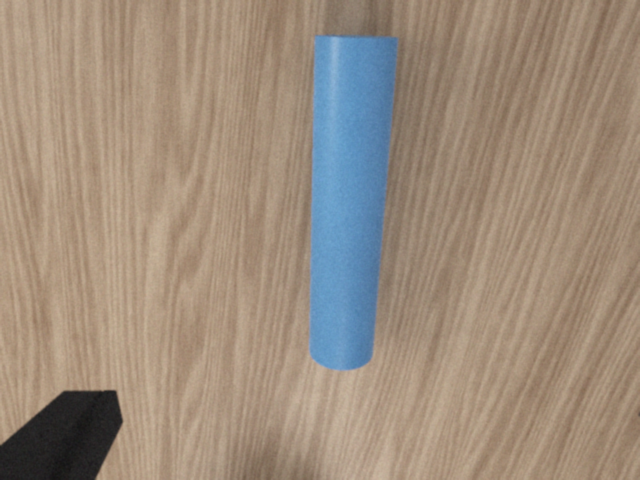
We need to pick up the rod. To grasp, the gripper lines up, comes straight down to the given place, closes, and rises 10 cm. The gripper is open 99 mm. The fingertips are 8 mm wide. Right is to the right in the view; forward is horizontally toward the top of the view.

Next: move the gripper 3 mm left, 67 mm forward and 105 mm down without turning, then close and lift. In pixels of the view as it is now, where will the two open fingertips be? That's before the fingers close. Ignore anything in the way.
(196, 20) and (498, 14)

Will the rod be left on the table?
Yes

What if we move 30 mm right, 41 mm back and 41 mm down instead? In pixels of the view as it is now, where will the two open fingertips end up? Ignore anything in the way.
(293, 417) and (628, 413)
